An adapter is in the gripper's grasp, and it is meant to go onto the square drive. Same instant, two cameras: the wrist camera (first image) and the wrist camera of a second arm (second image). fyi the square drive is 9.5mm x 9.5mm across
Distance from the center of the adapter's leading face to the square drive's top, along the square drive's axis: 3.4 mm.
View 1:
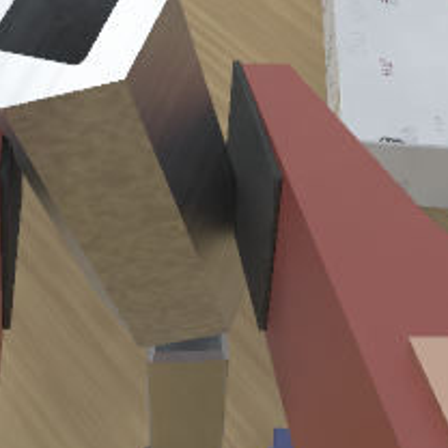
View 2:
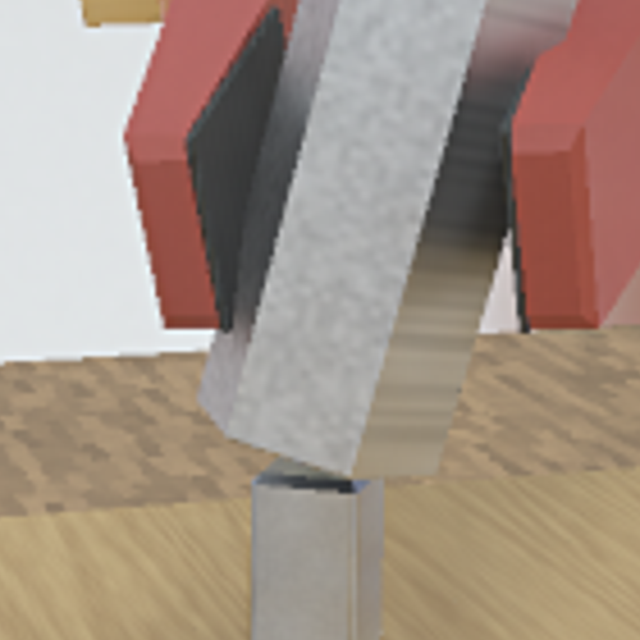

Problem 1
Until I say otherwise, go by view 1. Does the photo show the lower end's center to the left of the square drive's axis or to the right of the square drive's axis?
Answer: Left

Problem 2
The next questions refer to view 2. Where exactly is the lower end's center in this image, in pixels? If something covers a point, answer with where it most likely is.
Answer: [314, 440]

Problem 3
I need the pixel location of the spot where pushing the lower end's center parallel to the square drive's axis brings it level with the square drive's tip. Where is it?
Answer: [313, 480]

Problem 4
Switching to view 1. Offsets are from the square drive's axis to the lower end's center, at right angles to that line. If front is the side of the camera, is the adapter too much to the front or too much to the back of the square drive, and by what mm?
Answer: Too much to the back, 4.7 mm.

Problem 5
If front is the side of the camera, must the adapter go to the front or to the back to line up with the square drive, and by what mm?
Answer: To the front, 4.7 mm.

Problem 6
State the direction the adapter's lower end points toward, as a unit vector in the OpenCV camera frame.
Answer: [0.30, 0.63, 0.72]

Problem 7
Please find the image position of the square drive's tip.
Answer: [185, 321]

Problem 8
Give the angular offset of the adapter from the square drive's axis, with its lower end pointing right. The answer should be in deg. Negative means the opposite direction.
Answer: 13

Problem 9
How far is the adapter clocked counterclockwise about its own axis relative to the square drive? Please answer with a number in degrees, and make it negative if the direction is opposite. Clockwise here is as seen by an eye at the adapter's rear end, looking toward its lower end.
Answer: -28

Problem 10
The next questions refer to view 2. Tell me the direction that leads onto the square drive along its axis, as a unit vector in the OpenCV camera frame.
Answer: [-0.01, 0.93, 0.36]

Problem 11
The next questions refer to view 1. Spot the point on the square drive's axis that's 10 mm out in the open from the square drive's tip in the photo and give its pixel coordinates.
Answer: [186, 272]

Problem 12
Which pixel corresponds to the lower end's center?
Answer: [175, 271]

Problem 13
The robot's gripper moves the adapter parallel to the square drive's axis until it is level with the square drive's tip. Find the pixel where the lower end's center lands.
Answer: [175, 287]

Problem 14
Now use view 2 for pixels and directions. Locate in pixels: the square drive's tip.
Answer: [319, 464]

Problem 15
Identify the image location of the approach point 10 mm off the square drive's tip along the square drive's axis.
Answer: [321, 348]

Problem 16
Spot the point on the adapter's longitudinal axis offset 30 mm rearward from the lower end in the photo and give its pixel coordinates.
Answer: [414, 77]

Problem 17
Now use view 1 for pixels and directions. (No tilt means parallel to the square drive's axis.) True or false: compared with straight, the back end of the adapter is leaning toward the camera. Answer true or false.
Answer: true

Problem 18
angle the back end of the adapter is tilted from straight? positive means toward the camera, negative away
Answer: +7°

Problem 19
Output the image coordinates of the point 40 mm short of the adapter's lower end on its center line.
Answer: [79, 62]
